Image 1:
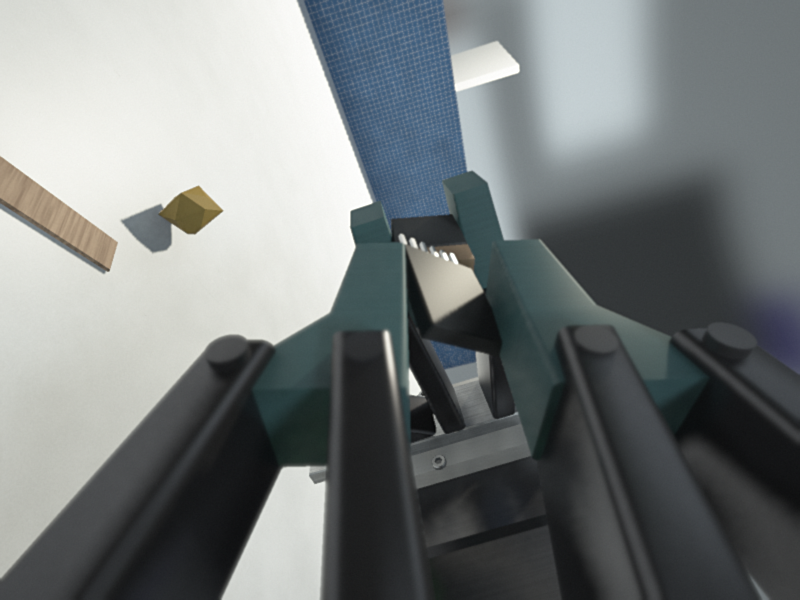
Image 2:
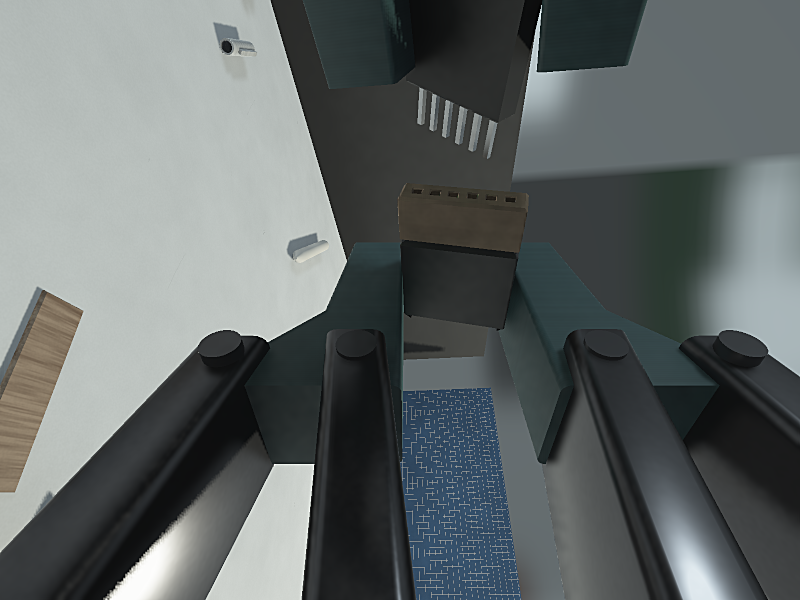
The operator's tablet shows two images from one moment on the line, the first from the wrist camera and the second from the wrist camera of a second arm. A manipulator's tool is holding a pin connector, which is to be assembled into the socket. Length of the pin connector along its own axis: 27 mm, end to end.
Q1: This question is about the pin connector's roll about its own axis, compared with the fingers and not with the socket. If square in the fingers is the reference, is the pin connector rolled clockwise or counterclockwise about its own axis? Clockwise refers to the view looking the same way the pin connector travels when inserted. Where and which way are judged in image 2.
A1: Clockwise
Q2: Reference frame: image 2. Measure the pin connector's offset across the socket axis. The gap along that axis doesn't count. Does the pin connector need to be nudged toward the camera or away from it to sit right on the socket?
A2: Toward it
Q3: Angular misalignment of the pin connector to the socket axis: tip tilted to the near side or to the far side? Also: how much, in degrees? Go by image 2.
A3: 6° to the far side
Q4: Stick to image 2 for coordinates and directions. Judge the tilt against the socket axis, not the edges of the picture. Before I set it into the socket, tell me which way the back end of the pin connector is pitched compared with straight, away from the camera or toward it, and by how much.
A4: Toward the camera by 6°
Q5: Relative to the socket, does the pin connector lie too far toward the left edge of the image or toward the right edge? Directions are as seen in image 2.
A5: It lies too far toward the left edge.
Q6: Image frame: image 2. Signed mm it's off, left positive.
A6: 1.9 mm
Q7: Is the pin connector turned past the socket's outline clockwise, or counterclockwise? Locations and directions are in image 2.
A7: clockwise
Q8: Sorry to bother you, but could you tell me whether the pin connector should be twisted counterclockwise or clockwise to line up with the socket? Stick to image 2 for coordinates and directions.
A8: Counterclockwise
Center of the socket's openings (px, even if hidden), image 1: (437, 271)
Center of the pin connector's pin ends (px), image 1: (426, 245)
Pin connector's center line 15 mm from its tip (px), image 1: (447, 293)
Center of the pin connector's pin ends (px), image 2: (452, 139)
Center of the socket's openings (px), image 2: (462, 194)
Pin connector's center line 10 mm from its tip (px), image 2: (461, 63)
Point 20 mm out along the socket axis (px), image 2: (475, 13)
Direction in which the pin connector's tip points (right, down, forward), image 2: [-0.04, 0.63, 0.77]
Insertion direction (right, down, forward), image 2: [0.04, 0.71, 0.70]
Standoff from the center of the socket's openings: 3.6 mm
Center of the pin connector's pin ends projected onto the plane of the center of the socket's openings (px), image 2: (451, 163)
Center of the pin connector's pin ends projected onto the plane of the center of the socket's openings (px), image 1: (424, 237)
